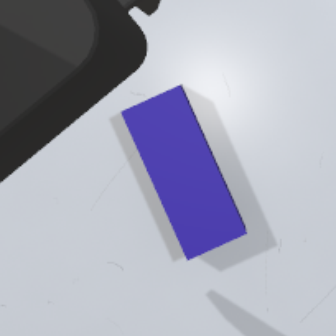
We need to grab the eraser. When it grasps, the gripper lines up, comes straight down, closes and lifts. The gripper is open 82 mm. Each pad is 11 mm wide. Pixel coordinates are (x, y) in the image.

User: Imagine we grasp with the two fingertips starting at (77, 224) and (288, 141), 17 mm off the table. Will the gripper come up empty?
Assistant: Yes
